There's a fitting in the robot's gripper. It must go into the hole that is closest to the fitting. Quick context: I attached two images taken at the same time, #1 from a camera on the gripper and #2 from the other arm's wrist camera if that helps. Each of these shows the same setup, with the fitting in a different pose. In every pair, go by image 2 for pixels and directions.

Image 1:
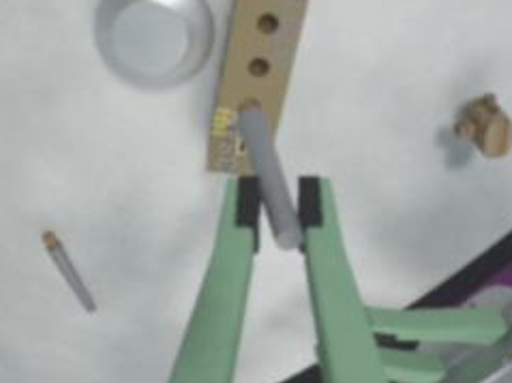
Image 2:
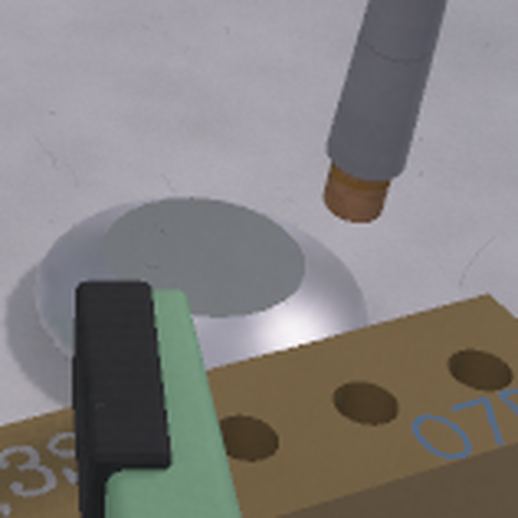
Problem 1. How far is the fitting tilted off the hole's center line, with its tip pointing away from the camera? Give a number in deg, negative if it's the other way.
5
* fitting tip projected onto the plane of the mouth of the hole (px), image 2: (326, 389)

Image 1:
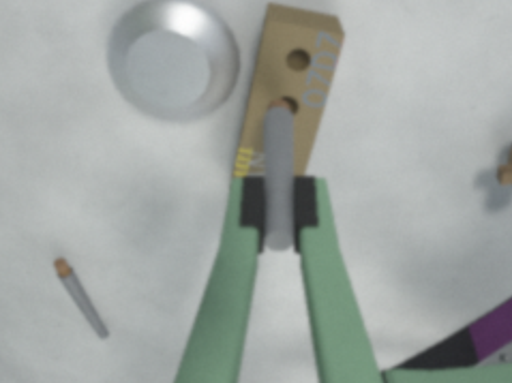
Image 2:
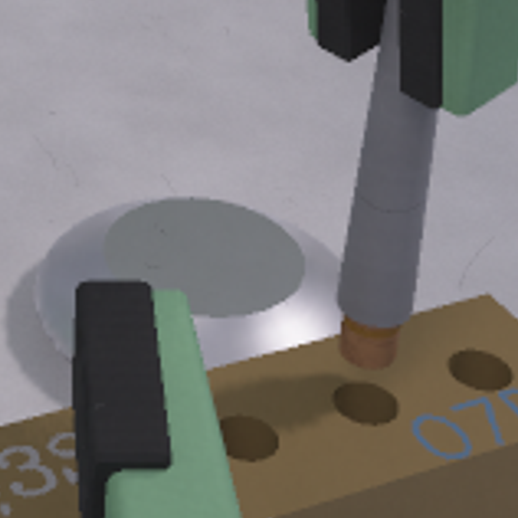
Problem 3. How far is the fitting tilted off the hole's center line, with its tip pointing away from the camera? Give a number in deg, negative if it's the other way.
0
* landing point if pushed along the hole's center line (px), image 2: (362, 384)

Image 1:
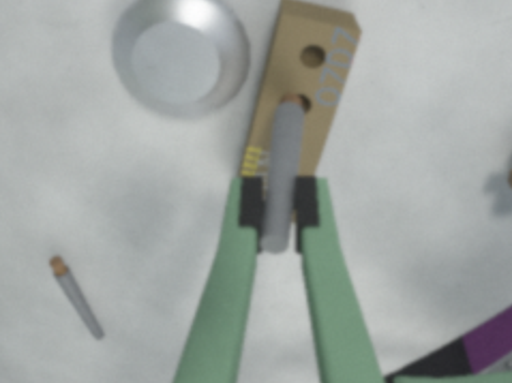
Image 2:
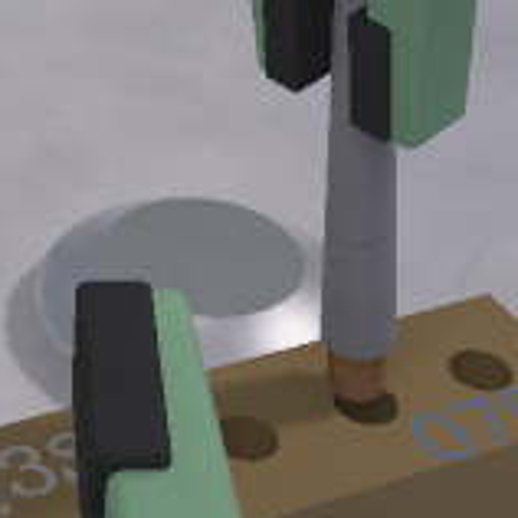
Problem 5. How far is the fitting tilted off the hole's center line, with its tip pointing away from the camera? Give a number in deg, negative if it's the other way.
0
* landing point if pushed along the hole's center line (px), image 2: (356, 387)

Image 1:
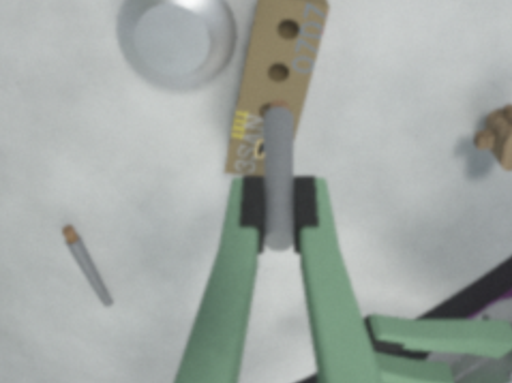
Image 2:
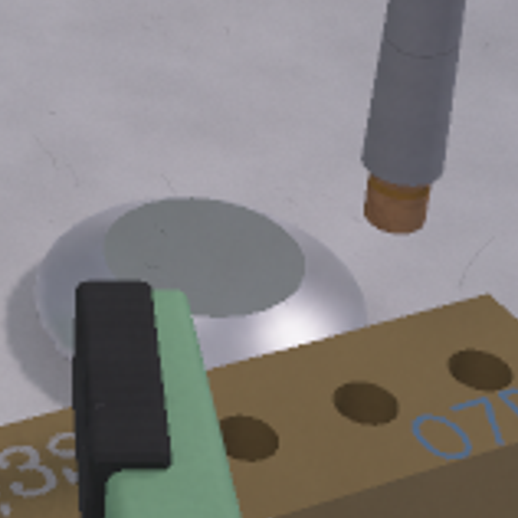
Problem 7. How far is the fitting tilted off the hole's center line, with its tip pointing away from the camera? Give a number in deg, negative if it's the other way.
0
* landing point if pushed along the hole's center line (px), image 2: (365, 403)

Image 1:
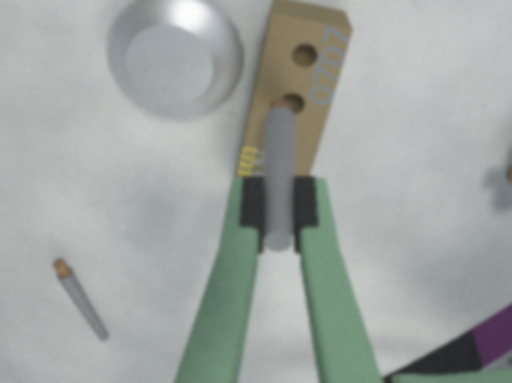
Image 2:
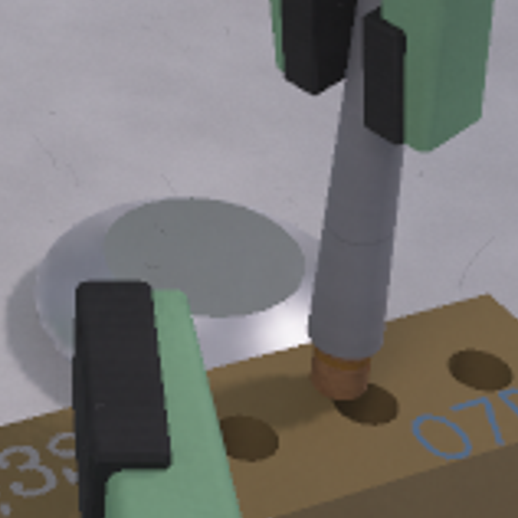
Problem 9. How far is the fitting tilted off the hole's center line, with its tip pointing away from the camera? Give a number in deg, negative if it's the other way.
0
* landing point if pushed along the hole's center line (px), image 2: (337, 388)

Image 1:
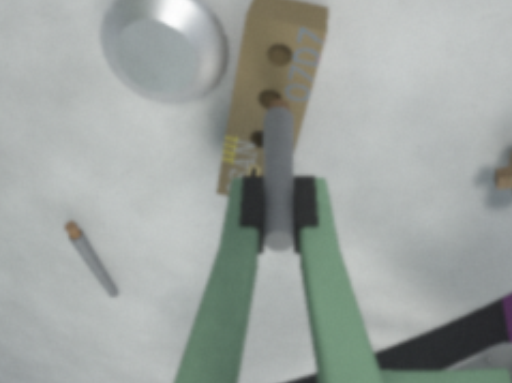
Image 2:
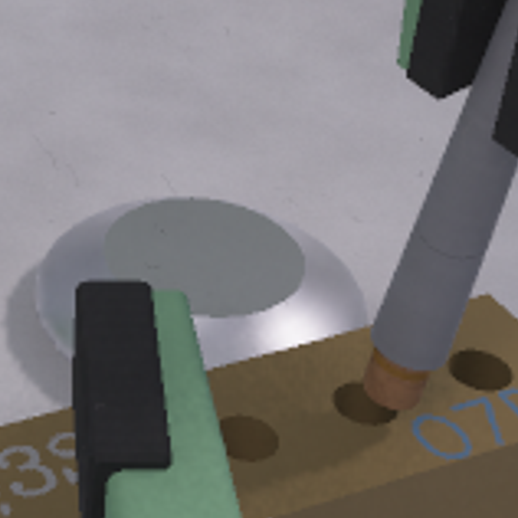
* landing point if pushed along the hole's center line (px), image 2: (385, 419)
